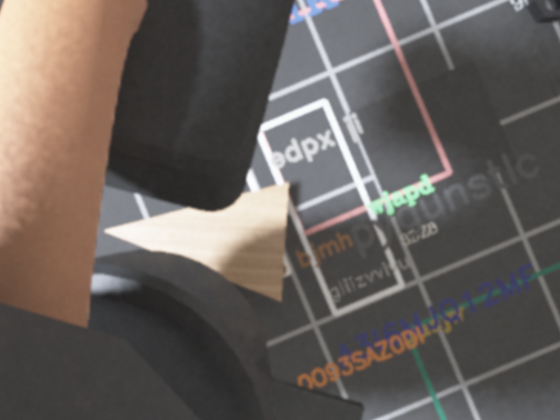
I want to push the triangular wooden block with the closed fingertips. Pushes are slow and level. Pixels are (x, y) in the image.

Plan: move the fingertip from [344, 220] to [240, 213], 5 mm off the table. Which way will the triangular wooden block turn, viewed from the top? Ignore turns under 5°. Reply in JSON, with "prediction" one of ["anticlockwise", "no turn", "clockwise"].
{"prediction": "anticlockwise"}
